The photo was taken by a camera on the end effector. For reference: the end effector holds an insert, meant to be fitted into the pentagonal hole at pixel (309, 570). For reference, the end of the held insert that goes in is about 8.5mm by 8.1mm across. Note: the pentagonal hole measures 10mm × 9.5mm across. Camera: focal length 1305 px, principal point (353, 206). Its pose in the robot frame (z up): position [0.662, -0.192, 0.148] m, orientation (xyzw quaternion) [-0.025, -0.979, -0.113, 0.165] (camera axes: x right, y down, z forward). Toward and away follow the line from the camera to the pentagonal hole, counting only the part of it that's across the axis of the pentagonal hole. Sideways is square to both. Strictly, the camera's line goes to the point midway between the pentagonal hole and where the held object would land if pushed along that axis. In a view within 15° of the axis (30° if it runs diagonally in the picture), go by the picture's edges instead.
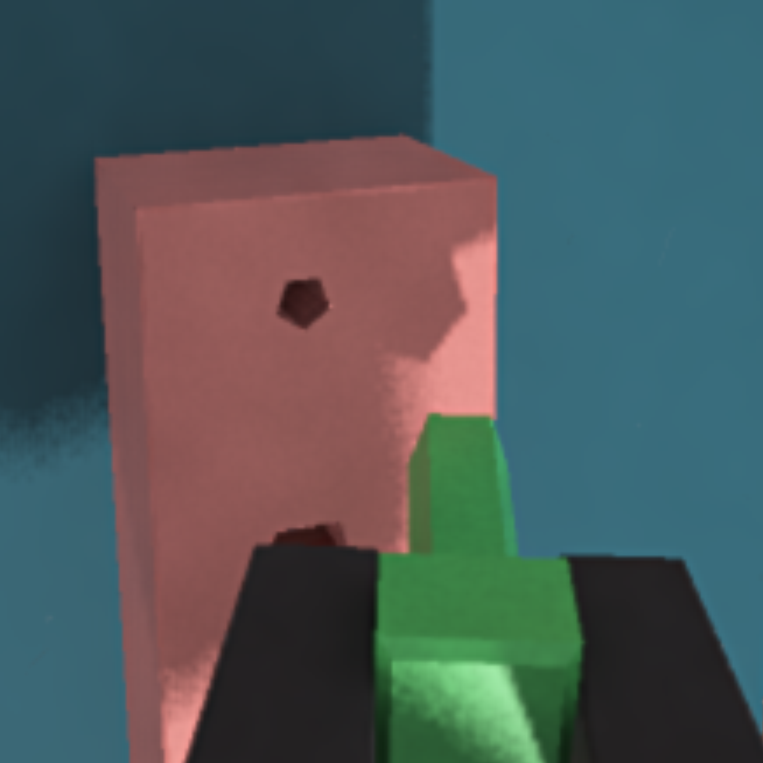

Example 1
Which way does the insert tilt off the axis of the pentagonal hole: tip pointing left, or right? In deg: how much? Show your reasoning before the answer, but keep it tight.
Tip at (458, 451)
30 mm back along its center line: (473, 709)
If it were straight, that would be at (648, 633)
The difference has a component of 182.9 px left
At about 15.79 px/mm, that's 182.9 / 15.79 = 11.6 mm
Its tail end leans asin(11.6 / 30) = 23° that way, so its tip points right
Final answer: 23° right

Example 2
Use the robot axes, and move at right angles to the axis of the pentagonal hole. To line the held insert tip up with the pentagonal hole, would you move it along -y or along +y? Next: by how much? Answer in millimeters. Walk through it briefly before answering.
Move right ≈ -16.7 mm, along [-0.82, -0.57, 0.00]
Move farther from the camera ≈ 6.0 mm, along [-0.57, 0.82, 0.00]
y: -16.7 × -0.57 + 6.0 × 0.82 = 14.4 mm
Final answer: 14.4 mm +y

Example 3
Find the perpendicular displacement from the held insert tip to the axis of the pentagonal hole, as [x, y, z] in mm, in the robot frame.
[10.3, 14.5, 0.0]

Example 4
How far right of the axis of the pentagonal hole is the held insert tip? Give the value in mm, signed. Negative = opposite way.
16.7

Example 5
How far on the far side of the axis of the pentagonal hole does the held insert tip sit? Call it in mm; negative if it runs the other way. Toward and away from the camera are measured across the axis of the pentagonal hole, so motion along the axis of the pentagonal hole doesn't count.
-6.0

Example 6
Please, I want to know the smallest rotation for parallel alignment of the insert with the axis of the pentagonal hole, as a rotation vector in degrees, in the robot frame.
[9, -22, 0]

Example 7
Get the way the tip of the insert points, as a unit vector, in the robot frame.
[-0.37, -0.15, -0.92]
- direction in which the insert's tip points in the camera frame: [0.04, -0.37, 0.93]
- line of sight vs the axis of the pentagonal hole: 33°

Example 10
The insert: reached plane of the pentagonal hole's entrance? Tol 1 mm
no
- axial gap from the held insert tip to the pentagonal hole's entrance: 10.3 mm
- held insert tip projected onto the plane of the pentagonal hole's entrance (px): (413, 408)
